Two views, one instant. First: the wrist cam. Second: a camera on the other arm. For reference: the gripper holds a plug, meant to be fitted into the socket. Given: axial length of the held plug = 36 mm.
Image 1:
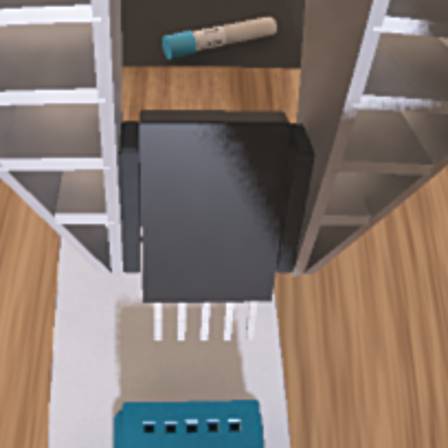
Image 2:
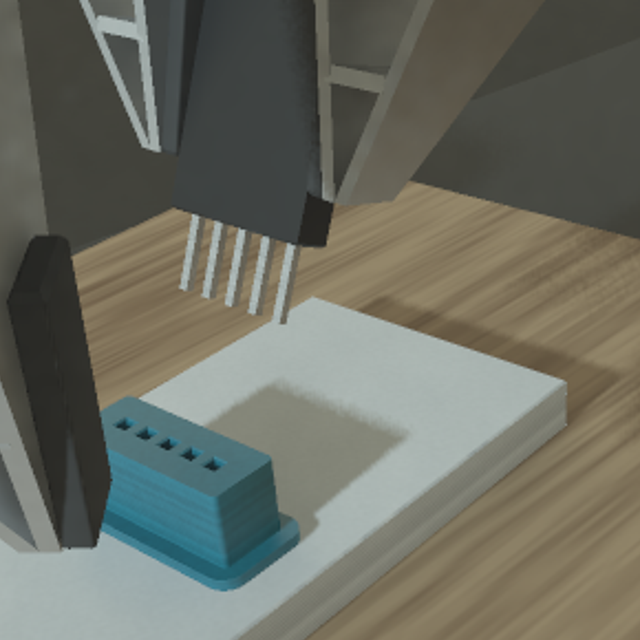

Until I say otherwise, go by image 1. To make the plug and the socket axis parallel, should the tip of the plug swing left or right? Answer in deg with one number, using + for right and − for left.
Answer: -5
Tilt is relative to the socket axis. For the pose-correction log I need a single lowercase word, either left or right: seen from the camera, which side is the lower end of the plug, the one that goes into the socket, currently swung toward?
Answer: right
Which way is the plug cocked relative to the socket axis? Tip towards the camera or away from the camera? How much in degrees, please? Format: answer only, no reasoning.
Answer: Towards, 24 deg
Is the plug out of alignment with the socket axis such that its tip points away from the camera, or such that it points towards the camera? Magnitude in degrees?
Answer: Towards, 24 deg
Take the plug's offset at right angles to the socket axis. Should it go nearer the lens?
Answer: Yes
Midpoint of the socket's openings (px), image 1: (192, 426)
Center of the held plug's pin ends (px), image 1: (204, 338)
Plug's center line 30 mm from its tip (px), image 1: (213, 156)
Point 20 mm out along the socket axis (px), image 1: (200, 385)
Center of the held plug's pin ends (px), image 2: (231, 305)
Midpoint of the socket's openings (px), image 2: (168, 443)
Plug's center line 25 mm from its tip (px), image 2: (276, 62)
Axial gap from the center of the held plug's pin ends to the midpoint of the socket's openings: 12.4 mm
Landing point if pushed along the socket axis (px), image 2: (245, 405)
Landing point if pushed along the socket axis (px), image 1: (198, 368)
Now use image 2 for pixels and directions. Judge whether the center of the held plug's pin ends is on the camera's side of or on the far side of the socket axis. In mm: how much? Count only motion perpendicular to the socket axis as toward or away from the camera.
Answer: Far side, 5.5 mm
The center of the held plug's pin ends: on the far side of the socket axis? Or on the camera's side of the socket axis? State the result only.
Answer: Far side
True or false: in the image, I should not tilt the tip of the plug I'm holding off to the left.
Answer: True
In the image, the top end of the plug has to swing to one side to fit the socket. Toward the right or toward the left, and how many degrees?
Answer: Toward the left, 19°
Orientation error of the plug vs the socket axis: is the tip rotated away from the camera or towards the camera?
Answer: Towards
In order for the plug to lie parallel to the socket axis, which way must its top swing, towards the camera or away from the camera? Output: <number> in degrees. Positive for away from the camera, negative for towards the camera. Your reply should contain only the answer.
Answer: -17
